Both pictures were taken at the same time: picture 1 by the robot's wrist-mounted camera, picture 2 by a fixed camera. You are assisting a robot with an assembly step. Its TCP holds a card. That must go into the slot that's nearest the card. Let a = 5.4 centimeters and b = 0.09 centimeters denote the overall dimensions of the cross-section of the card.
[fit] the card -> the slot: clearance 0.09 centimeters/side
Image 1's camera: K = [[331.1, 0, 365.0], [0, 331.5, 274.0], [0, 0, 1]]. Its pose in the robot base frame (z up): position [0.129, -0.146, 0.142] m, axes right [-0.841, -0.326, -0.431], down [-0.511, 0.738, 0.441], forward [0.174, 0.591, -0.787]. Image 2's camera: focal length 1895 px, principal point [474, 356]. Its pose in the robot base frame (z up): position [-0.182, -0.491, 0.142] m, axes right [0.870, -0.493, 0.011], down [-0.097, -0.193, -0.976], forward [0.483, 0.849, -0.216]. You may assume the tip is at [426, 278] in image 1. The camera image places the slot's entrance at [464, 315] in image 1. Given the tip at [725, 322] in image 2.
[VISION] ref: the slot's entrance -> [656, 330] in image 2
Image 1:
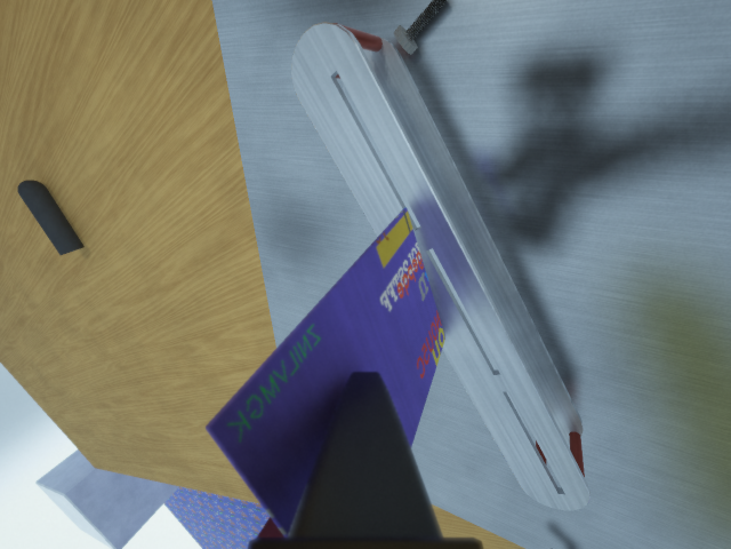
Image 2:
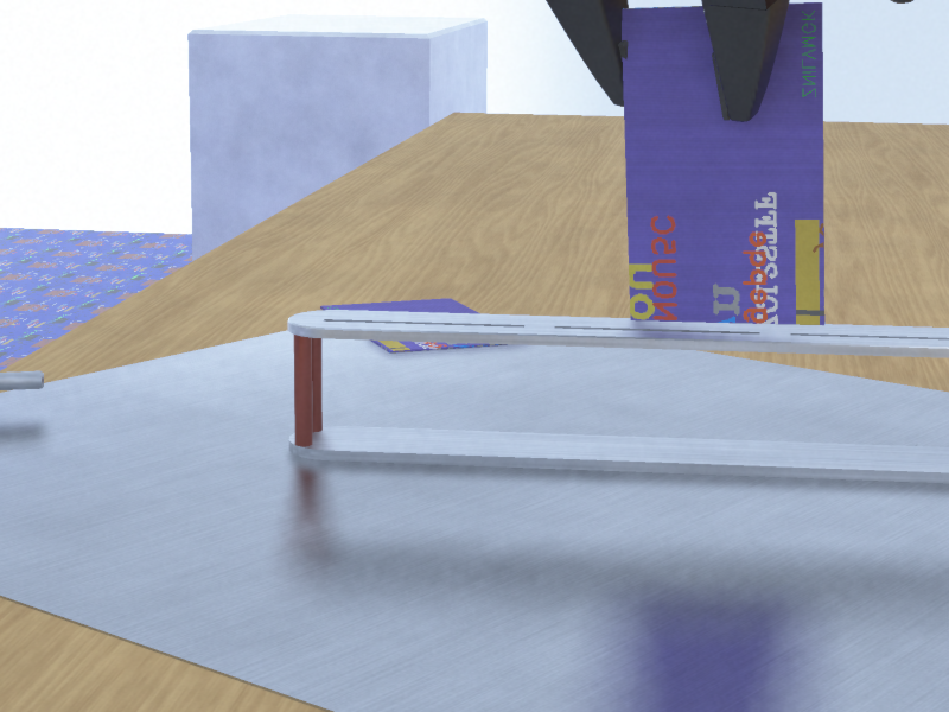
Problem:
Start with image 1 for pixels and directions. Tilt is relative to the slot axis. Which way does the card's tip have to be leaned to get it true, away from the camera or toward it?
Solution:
Away
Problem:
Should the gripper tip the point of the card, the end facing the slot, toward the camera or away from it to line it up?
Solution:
Away from it
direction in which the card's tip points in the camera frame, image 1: [0.39, -0.48, 0.78]
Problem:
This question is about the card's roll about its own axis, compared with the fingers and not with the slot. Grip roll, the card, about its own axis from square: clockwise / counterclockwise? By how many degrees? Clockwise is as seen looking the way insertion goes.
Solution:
counterclockwise, 19 degrees
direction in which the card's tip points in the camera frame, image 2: [0.05, 0.97, 0.23]
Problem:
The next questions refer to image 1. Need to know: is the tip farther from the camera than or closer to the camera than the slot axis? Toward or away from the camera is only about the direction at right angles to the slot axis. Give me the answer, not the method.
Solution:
closer
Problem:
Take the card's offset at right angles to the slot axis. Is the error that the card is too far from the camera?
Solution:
No
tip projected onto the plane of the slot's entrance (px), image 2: [725, 328]
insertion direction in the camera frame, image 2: [-0.01, 0.98, 0.22]
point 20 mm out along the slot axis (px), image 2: [659, 257]
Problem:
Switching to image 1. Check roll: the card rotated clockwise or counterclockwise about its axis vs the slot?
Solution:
clockwise
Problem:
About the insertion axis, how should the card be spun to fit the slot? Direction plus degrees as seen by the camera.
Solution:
CCW 14°
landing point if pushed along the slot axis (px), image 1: [428, 276]
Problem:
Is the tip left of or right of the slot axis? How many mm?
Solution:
left, 17.7 mm
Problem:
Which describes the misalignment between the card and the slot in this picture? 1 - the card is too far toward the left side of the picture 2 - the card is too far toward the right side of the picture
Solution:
1
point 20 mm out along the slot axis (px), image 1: [452, 348]
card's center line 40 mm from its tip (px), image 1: [390, 352]
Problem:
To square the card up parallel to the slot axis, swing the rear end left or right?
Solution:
left
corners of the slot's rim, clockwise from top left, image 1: [425, 251], [432, 248], [500, 374], [493, 375]
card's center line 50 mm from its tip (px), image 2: [722, 141]
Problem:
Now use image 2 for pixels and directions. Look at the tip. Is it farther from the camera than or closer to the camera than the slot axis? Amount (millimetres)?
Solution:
farther, 5.8 mm
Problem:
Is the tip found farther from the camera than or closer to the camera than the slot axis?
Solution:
farther
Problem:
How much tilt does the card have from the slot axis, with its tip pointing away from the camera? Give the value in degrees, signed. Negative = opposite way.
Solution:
1
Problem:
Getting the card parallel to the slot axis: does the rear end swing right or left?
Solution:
right
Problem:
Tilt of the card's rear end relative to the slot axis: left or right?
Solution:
left
